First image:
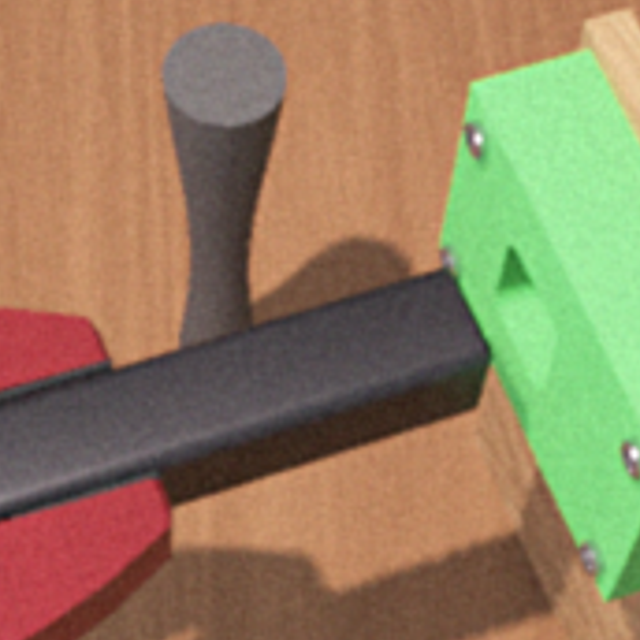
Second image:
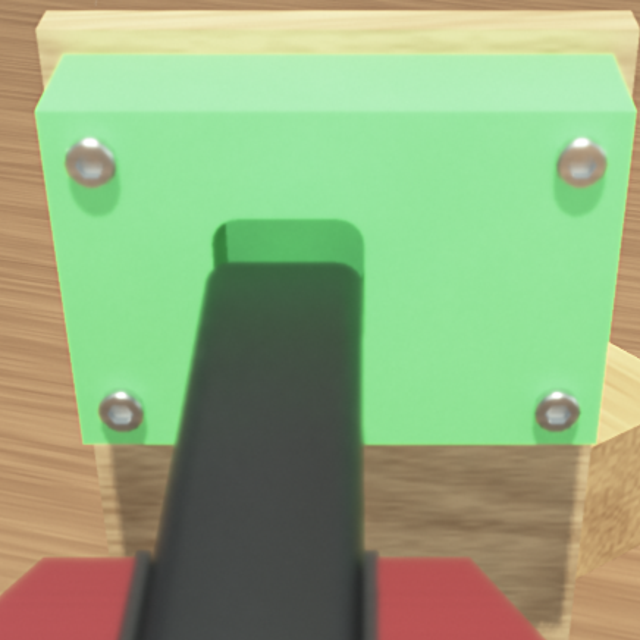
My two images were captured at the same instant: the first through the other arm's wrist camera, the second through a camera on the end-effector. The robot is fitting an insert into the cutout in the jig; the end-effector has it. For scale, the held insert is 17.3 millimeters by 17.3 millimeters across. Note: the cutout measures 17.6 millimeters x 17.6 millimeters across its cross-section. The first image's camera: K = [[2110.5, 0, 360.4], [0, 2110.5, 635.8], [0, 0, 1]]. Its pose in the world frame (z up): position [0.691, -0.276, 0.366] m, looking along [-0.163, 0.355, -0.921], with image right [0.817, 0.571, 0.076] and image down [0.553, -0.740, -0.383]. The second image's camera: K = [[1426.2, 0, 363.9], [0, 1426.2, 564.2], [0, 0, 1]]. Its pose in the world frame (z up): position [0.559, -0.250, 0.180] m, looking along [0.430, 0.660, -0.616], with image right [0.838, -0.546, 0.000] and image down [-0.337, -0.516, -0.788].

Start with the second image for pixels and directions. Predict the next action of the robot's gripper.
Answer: It's lined up and straight, so push it straight in.

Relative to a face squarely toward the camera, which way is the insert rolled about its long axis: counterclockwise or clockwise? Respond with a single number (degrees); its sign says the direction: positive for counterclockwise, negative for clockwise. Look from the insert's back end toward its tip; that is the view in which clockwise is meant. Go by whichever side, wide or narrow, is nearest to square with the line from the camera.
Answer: 6
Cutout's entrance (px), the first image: [525, 318]
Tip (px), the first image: [466, 337]
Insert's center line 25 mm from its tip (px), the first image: [306, 387]
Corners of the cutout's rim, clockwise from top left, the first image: [510, 236], [559, 336], [540, 397], [493, 301]
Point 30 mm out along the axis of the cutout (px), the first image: [334, 378]
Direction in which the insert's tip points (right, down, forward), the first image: [0.92, -0.32, 0.21]
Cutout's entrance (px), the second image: [289, 289]
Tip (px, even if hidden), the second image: [286, 328]
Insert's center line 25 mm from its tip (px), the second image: [275, 451]
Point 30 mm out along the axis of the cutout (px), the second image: [277, 427]
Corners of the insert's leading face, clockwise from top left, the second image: [215, 267], [352, 267], [353, 385], [223, 385]
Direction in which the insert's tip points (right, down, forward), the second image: [0.00, -0.62, 0.79]
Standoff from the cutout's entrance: 9 mm
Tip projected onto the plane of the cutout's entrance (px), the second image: [289, 289]
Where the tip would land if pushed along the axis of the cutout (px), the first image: [525, 318]
